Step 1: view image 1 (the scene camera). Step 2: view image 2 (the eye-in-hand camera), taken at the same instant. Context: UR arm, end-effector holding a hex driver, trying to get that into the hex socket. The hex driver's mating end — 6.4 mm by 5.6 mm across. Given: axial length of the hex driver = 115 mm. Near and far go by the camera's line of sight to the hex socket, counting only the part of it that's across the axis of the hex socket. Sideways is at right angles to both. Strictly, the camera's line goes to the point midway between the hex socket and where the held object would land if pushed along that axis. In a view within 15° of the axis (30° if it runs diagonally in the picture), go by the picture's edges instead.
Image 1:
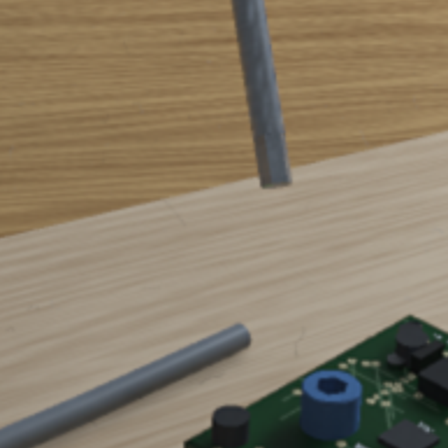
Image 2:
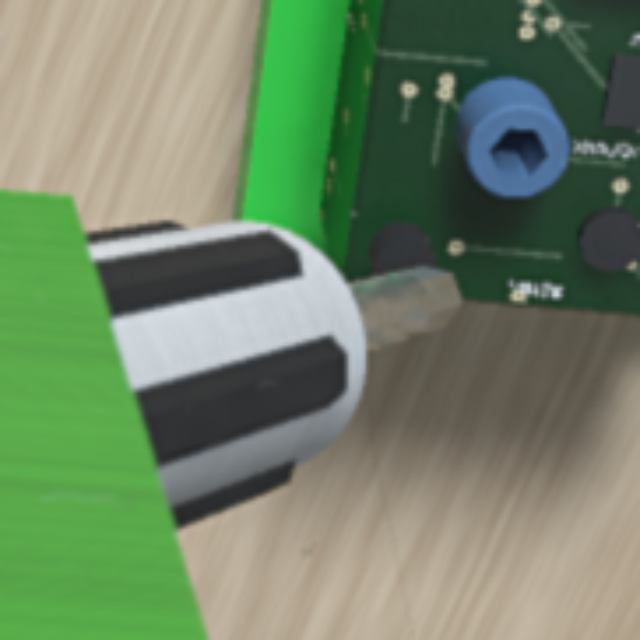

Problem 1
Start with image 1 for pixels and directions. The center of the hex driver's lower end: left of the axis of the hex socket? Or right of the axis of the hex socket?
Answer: Left
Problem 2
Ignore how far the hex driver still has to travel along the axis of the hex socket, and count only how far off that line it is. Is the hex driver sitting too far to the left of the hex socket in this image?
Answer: Yes
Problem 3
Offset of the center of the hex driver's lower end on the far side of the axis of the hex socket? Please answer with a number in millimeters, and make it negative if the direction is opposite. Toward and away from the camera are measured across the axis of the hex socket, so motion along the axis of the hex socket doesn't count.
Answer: +9.7
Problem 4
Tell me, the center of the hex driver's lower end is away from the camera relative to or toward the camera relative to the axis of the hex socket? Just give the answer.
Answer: Away
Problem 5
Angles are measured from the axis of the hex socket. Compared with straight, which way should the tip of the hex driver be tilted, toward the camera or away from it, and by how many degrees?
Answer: Away from the camera, 33°
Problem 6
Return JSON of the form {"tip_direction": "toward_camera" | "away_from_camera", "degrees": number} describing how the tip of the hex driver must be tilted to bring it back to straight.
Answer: {"tip_direction": "away_from_camera", "degrees": 33}
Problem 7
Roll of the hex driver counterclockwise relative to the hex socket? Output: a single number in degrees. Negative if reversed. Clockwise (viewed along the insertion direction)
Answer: 0
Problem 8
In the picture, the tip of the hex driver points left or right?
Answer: right
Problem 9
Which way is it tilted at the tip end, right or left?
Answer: right
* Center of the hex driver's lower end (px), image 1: (276,186)
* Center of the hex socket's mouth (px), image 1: (331,385)
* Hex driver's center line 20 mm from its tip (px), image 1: (260,85)
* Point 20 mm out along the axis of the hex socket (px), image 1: (336,297)
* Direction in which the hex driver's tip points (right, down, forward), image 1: [0.17, 0.98, -0.12]
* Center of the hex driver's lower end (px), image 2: (434,296)
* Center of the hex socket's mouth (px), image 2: (518,153)
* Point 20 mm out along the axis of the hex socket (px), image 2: (553,225)
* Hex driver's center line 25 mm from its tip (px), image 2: (344,321)
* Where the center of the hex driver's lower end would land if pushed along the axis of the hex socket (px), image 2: (382,149)
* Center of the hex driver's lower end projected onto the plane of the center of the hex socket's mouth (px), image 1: (270,356)
